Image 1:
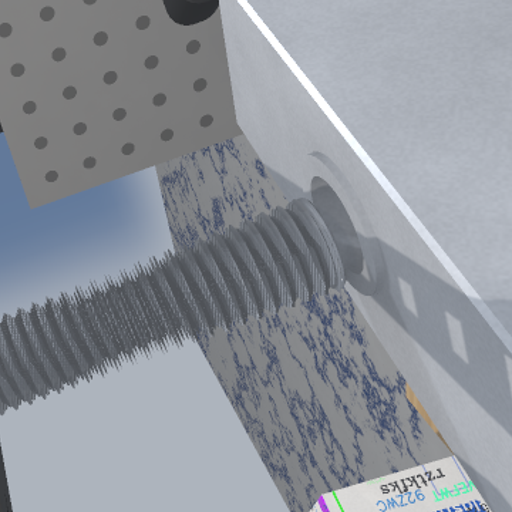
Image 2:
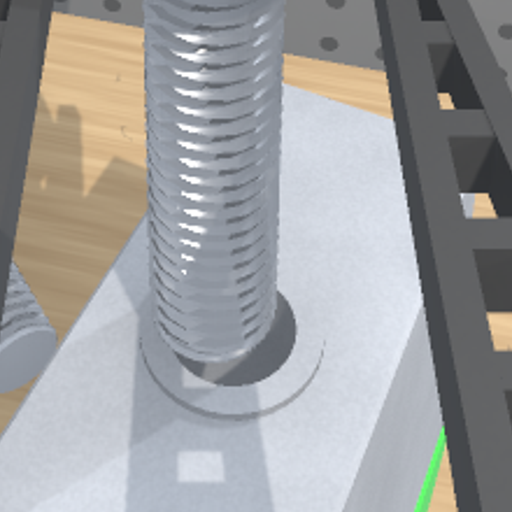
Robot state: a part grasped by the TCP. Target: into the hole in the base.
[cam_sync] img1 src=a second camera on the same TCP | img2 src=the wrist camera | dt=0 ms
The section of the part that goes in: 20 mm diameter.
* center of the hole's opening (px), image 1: (336, 225)
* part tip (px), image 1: (322, 242)
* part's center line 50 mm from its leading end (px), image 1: (80, 334)
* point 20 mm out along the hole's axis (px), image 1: (233, 264)
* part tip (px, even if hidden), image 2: (212, 309)
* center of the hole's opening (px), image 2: (232, 326)
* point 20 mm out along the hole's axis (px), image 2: (233, 237)
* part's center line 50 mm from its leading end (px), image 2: (213, 65)
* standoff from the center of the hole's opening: 0.003 m
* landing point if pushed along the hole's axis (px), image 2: (212, 321)
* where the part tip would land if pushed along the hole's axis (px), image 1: (337, 236)

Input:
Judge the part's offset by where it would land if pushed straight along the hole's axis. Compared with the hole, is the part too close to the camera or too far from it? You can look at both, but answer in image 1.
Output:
Too far

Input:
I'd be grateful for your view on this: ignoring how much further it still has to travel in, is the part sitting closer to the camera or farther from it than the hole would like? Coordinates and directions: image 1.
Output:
farther

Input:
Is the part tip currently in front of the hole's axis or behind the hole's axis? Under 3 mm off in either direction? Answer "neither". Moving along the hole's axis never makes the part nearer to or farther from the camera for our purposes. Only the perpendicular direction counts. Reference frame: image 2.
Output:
neither
